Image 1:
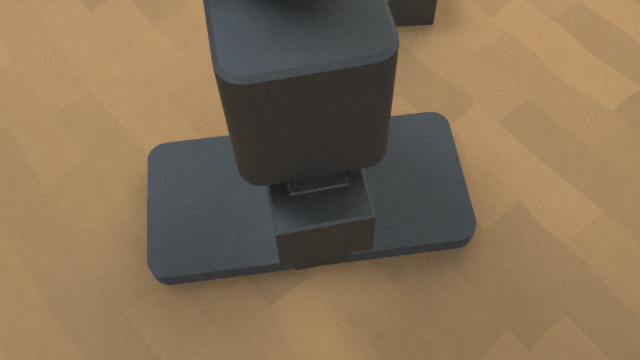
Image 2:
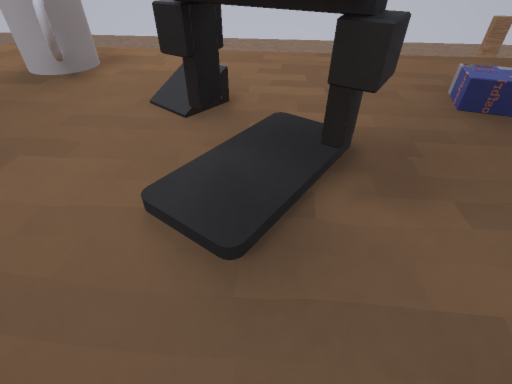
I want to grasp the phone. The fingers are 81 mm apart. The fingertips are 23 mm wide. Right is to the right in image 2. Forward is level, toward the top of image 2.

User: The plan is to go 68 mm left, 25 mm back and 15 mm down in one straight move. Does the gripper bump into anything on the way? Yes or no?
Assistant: No
